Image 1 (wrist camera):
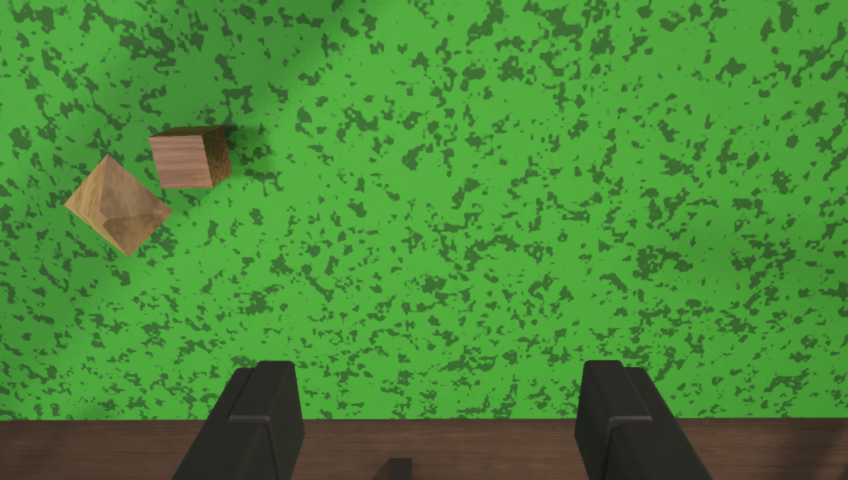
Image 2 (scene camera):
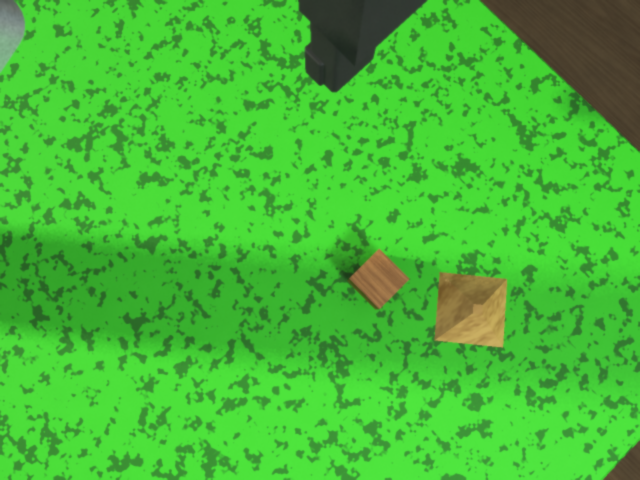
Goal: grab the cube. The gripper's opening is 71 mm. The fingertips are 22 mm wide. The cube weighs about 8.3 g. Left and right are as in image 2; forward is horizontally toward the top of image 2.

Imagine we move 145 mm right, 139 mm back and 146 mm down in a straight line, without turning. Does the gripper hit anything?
Yes
